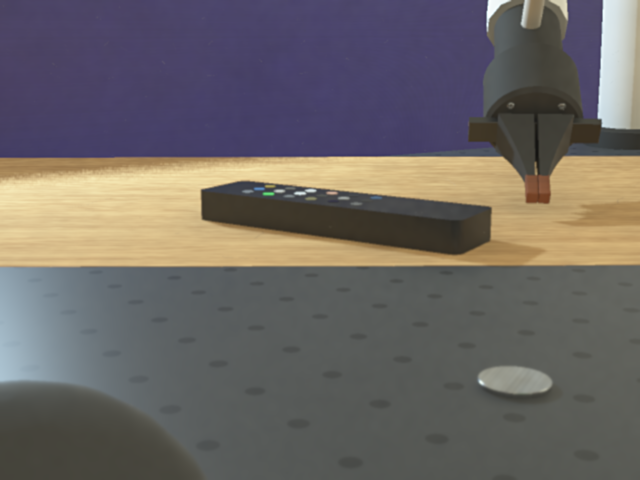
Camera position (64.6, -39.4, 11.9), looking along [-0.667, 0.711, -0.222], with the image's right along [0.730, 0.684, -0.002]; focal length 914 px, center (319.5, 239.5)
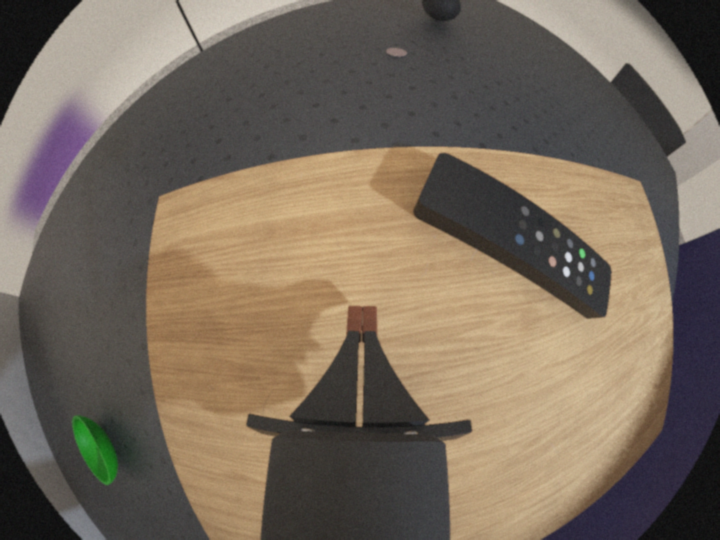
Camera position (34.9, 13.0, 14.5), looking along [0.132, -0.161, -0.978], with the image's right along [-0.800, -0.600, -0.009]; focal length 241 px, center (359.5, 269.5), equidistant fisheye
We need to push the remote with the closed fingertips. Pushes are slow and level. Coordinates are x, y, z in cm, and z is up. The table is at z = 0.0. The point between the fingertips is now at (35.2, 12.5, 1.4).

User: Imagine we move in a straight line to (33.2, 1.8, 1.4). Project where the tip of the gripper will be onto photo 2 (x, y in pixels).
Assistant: (480, 196)

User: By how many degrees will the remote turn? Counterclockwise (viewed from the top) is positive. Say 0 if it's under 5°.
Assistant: -19

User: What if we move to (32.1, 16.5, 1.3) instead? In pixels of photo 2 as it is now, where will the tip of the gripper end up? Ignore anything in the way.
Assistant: (363, 399)

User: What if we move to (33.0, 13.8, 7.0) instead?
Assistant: (395, 376)

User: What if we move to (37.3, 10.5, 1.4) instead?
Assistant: (354, 258)

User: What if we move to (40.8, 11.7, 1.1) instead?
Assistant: (296, 242)

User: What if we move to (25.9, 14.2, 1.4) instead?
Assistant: (469, 419)
